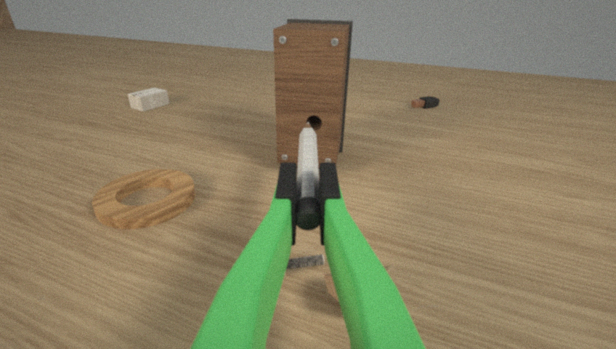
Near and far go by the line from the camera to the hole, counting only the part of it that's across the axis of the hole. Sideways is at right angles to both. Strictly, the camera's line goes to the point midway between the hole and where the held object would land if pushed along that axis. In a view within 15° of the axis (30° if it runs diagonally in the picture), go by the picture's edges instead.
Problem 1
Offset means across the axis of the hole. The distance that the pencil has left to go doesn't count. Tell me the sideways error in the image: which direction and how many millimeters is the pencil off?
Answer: Left, 3.3 mm
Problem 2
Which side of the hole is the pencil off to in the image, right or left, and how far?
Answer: Left, 3.3 mm
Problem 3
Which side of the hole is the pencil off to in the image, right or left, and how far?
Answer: Left, 3.3 mm
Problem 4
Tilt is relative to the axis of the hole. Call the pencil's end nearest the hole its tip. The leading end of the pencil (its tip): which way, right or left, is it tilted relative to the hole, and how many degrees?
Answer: Left, 8°
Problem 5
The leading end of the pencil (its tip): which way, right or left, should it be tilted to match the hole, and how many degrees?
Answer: Right, 8°
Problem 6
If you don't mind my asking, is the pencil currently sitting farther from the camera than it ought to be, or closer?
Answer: closer
